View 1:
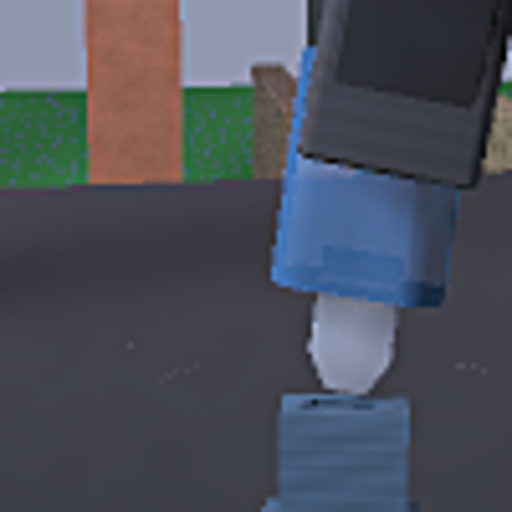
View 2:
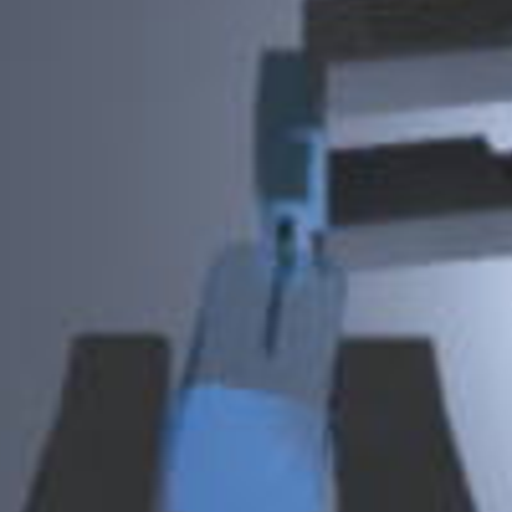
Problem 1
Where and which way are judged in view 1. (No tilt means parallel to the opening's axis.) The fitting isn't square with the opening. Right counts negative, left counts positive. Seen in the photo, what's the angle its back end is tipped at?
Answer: -6°
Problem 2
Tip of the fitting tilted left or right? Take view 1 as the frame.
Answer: Left
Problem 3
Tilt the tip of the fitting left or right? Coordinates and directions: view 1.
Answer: Right
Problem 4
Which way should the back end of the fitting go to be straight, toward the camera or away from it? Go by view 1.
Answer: Toward the camera, by 4°.
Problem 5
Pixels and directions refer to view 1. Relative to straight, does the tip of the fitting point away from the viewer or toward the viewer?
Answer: toward
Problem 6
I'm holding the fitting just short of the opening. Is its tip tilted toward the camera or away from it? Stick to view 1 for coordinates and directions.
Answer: Toward the camera.
